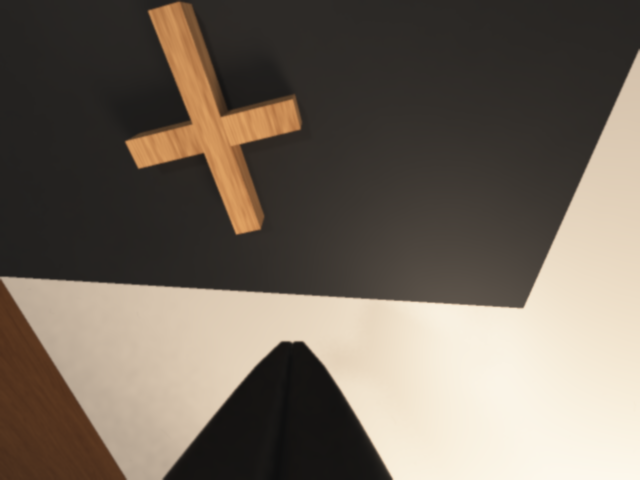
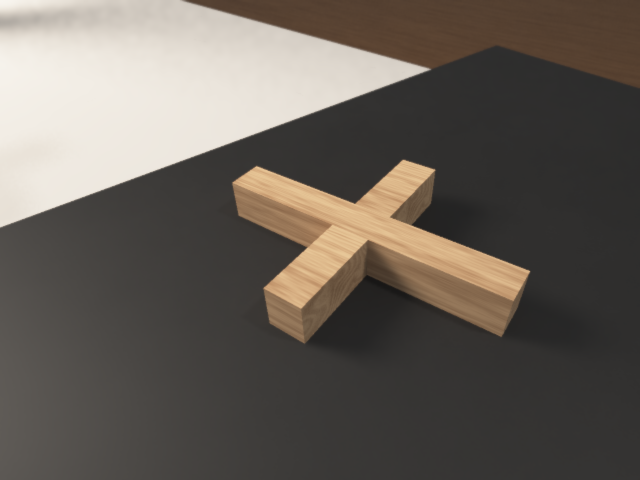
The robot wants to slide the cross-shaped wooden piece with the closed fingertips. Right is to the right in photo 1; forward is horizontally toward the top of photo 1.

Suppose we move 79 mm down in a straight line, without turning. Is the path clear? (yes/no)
yes
